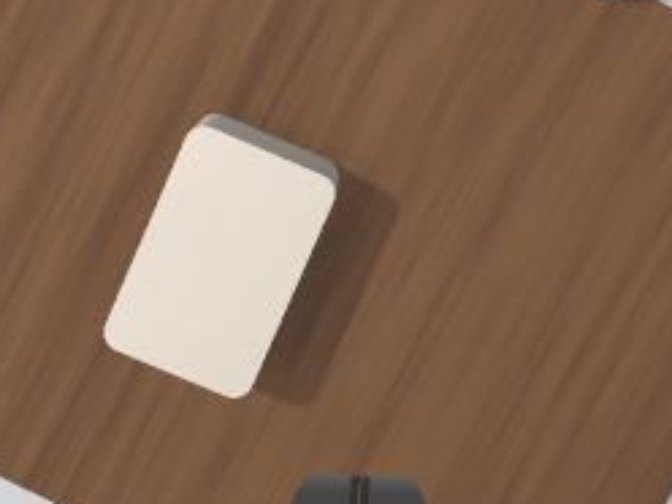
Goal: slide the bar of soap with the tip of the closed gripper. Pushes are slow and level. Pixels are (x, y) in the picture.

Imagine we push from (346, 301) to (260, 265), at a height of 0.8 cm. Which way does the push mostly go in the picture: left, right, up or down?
left

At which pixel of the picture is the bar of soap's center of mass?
(224, 252)

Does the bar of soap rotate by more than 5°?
No
